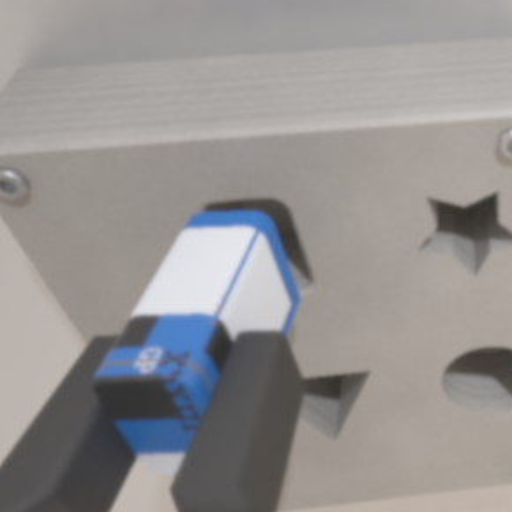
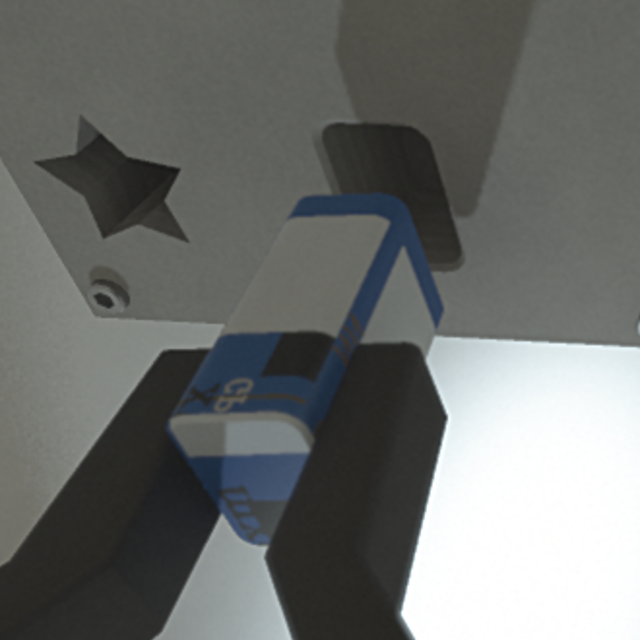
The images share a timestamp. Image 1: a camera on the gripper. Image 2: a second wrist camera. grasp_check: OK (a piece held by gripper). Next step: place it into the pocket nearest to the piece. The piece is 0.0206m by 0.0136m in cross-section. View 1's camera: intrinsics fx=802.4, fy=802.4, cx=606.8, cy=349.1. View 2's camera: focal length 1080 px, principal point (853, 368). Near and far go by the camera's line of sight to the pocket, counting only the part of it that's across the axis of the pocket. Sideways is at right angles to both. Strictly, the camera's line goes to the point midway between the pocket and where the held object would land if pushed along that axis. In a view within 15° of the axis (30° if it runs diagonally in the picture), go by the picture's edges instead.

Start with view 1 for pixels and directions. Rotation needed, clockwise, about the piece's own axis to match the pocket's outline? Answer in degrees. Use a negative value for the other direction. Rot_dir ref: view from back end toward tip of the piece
+1

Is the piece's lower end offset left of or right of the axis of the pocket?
Left

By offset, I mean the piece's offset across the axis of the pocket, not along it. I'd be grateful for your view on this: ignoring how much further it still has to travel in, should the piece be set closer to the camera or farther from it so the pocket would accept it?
farther

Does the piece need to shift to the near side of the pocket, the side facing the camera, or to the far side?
far

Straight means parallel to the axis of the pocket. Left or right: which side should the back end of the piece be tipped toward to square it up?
Right
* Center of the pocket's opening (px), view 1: (259, 251)
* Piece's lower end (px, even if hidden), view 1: (248, 260)
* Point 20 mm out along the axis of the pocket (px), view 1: (241, 329)
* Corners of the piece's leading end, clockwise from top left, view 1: (189, 213), (267, 211), (301, 302), (230, 305)
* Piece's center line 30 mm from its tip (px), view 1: (187, 388)
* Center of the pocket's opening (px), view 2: (391, 199)
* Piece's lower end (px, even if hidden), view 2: (374, 258)
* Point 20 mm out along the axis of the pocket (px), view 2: (322, 293)
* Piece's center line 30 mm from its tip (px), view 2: (293, 431)
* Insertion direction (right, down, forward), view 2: [0.08, -0.66, 0.75]
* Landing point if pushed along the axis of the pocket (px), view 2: (397, 226)
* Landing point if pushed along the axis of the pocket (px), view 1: (254, 233)
